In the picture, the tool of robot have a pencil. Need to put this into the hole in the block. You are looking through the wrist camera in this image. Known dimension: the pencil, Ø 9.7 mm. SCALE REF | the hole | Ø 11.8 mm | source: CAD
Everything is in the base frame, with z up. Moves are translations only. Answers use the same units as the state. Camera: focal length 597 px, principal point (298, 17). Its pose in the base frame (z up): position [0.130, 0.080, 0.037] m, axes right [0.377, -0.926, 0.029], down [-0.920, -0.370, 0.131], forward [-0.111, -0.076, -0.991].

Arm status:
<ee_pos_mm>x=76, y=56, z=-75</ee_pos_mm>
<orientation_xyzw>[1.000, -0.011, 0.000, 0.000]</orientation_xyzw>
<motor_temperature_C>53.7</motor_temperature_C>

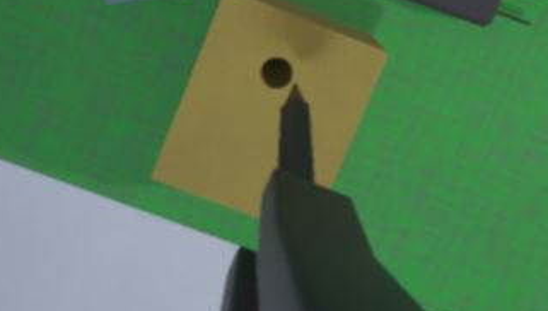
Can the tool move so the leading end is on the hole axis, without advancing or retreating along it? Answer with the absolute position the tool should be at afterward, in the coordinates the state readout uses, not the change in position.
x=73, y=62, z=-75
